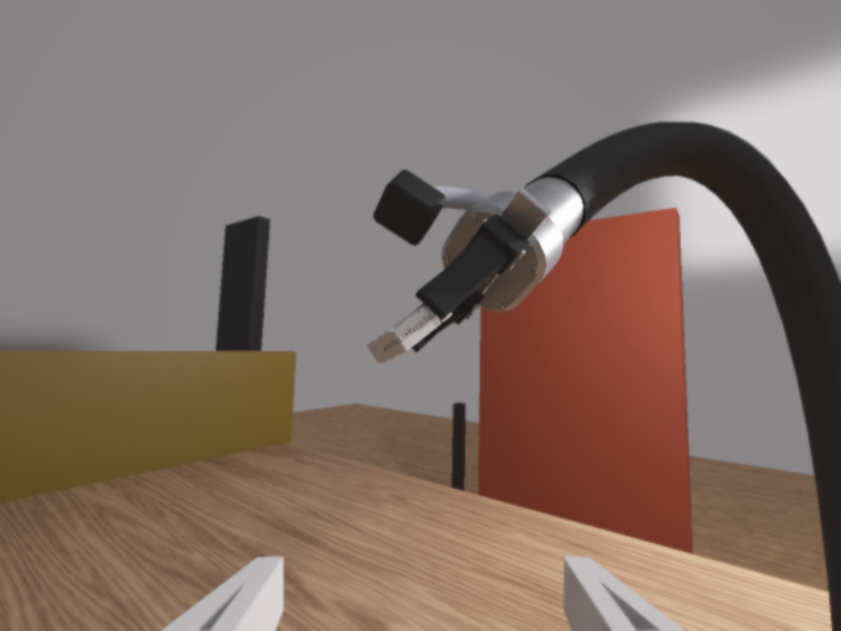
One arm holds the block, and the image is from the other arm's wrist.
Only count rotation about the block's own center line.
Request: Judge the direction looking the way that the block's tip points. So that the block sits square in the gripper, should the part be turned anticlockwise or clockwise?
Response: clockwise
